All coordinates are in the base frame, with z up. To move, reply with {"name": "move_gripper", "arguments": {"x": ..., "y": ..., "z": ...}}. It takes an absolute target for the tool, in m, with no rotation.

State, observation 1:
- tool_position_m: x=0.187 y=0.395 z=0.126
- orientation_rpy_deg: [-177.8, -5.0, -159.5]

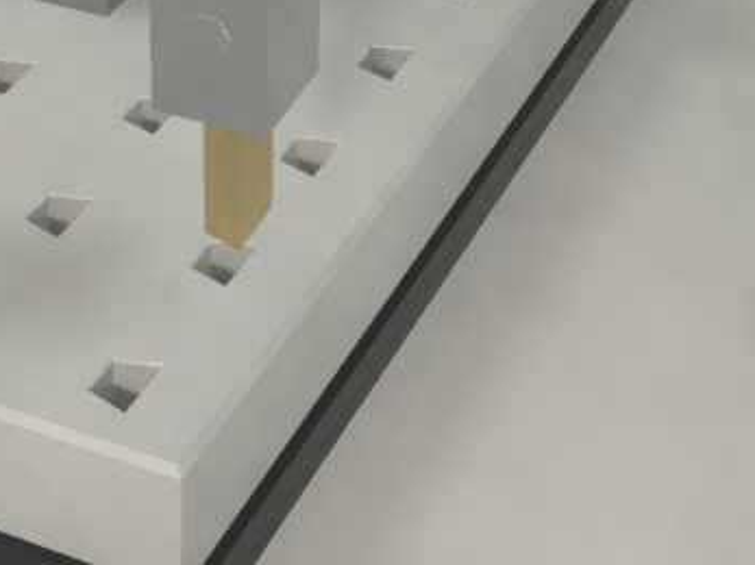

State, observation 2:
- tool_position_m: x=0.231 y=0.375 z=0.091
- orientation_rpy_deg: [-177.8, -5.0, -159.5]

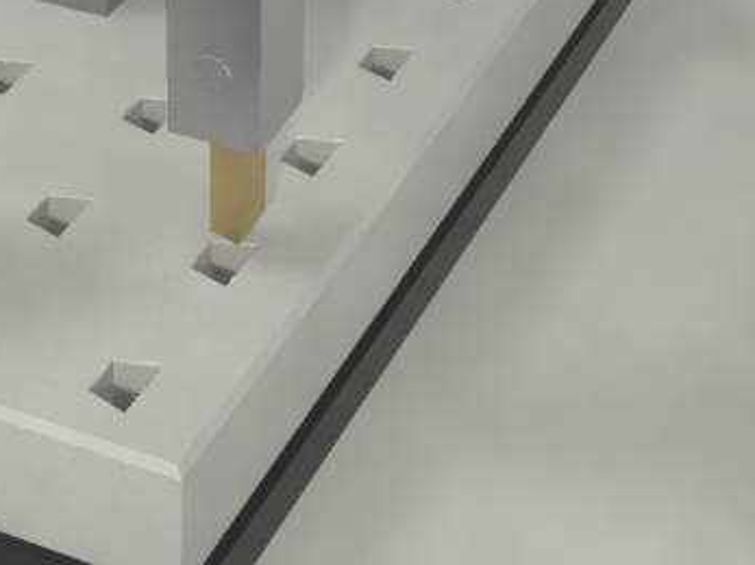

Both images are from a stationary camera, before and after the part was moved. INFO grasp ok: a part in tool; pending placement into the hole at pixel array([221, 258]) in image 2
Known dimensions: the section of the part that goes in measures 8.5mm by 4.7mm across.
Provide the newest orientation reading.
[-177.8, -5.0, -159.5]
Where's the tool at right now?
x=0.231 y=0.375 z=0.091
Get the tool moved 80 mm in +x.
{"name": "move_gripper", "arguments": {"x": 0.311, "y": 0.375, "z": 0.091}}
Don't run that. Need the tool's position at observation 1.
x=0.187 y=0.395 z=0.126
